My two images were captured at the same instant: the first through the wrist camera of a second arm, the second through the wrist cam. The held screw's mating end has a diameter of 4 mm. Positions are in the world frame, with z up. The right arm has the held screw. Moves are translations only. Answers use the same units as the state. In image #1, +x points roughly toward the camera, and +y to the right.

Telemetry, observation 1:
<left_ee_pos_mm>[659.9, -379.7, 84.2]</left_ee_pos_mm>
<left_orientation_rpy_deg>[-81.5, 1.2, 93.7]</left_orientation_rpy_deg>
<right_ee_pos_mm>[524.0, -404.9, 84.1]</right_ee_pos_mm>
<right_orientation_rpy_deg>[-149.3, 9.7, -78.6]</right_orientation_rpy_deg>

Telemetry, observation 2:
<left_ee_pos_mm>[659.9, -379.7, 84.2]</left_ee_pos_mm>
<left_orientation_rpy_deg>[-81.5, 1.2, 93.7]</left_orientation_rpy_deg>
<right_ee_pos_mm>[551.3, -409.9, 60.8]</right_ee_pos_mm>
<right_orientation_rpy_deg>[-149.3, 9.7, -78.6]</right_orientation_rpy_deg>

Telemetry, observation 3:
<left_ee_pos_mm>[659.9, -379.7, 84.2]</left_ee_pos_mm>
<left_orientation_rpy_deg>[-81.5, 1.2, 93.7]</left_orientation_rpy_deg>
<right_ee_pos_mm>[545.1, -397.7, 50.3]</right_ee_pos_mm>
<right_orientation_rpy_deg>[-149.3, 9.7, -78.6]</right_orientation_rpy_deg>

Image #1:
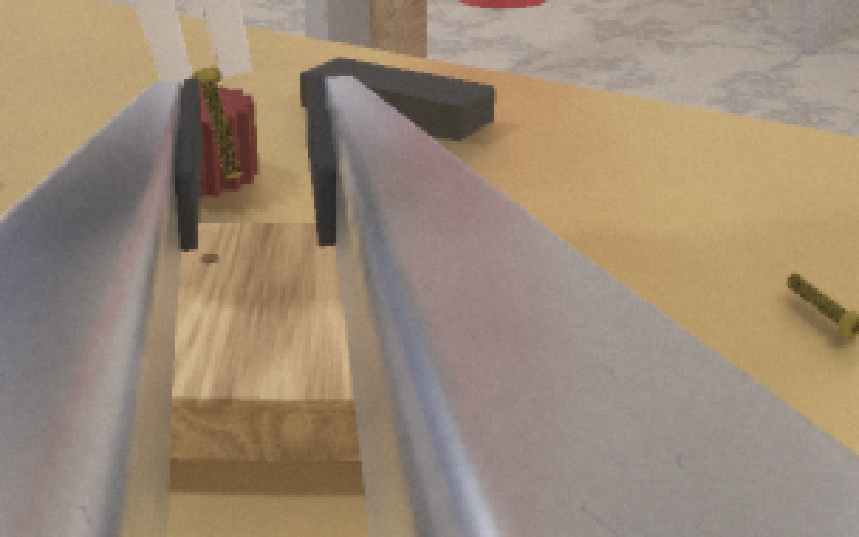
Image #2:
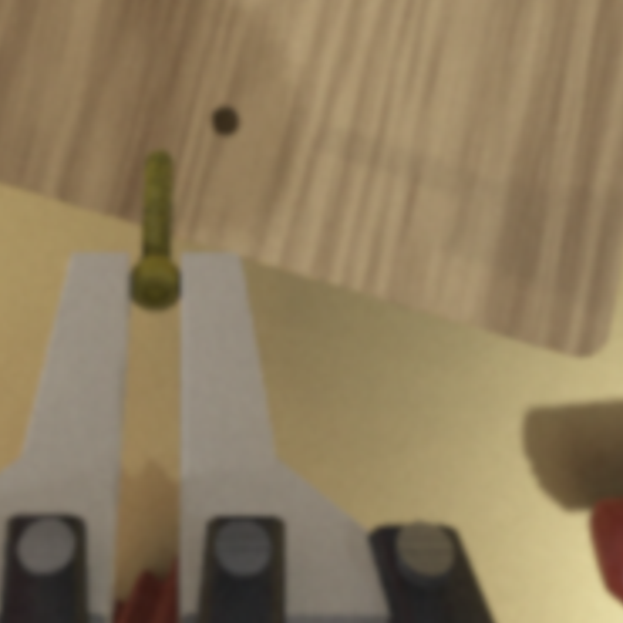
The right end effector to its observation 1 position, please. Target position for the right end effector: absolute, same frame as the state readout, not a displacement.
[524.0, -404.9, 84.1]
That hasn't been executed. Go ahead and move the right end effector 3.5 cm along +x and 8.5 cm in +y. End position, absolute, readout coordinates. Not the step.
[580.1, -312.7, 50.3]
